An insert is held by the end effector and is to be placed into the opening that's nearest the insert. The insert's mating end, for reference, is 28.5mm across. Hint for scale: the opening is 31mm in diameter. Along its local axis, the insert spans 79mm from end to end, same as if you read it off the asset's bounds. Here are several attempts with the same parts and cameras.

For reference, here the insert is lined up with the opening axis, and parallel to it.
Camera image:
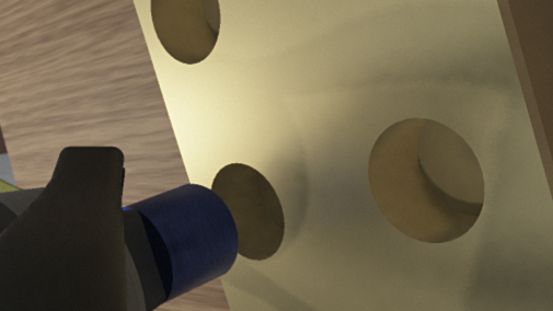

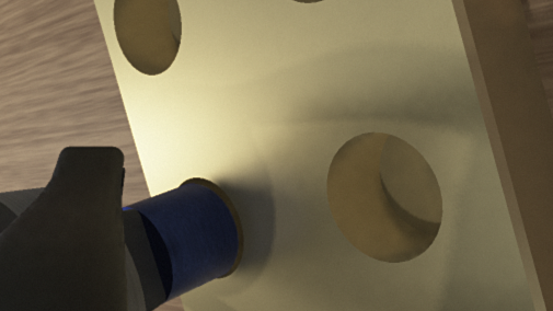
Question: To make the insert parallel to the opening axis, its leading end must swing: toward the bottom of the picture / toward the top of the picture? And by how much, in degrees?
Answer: Down, 2°
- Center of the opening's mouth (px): (205, 228)
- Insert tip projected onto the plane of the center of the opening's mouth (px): (210, 227)
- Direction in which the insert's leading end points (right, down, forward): [0.75, -0.28, 0.59]

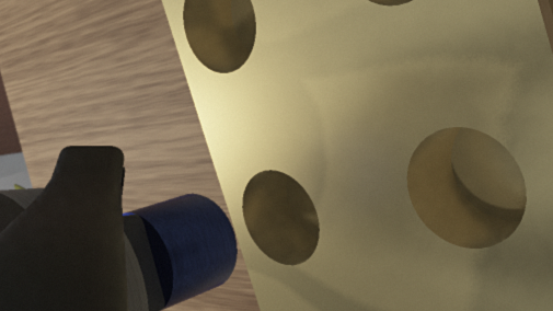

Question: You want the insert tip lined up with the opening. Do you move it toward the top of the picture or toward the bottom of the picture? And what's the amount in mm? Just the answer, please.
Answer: Down, 3 mm

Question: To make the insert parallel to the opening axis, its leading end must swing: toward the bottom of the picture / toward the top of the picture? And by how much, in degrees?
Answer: Up, 3°
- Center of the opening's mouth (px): (279, 218)
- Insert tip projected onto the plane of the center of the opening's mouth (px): (265, 212)
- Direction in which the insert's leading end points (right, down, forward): [0.74, -0.23, 0.63]
